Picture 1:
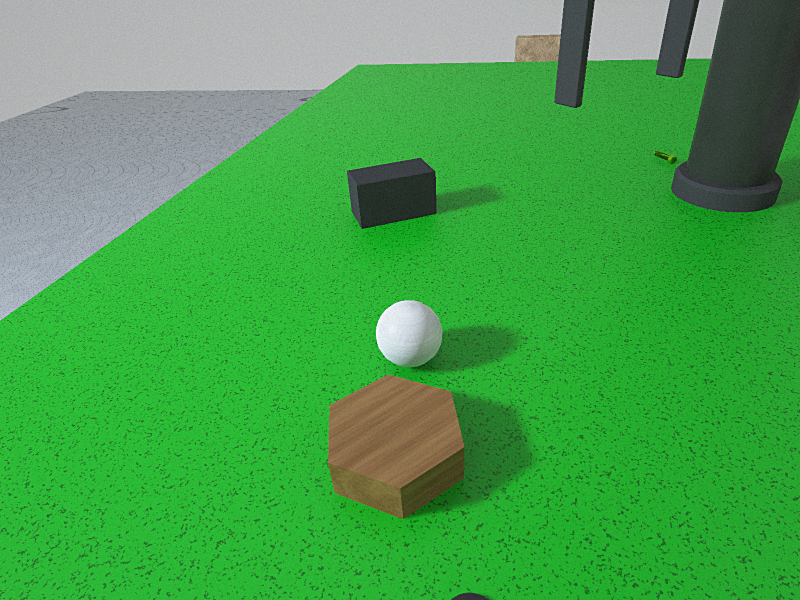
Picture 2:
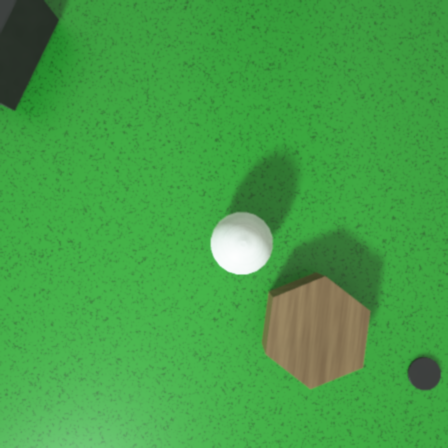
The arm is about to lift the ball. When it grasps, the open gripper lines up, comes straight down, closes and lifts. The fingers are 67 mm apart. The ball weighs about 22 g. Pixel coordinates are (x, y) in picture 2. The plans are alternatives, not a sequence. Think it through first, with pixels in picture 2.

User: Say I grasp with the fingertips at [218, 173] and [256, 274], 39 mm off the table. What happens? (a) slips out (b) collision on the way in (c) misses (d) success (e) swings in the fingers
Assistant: Way in: clear.
The fingers overlap it by 2 mm from their tips.
They meet a corner or a slope.
That's too steep for friction to hold.
Answer: a

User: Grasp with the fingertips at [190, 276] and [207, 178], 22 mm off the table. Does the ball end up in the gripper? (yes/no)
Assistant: Way in: clear.
Between the pads: nothing. They close 4 mm to the side of it.
Answer: no

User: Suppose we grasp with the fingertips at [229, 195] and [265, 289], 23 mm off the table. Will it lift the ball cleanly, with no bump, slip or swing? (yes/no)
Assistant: Way in: clear.
The fingers overlap it by 18 mm from their tips.
Width at the pads: 39 mm
Once gripped, the pads press on it about 10° from head-on.
Weight: about 22 g
Center of mass: [241, 243], 4 mm horizontally from the middle of where it's gripped
The pads can hold that.
Answer: yes

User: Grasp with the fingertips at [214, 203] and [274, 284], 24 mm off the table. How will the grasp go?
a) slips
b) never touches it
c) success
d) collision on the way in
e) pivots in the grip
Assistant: Way in: clear.
The fingers overlap it by 17 mm from their tips.
Width at the pads: 39 mm
Once gripped, the pads press on it about 10° from head-on.
Weight: about 22 g
Center of mass: [241, 243], 1 mm horizontally from the middle of where it's gripped
The pads can hold that.
Answer: c

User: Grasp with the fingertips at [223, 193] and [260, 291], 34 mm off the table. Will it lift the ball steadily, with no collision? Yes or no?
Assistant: Way in: clear.
The fingers overlap it by 7 mm from their tips.
They meet a corner or a slope.
That's too steep for friction to hold.
Answer: No

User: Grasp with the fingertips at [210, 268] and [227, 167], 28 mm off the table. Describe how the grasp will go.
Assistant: Way in: clear.
The fingers overlap it by 10 mm from their tips.
They only catch its edge, so the first finger pushes it aside.
Answer: A finger catches its edge, and pushes it aside.
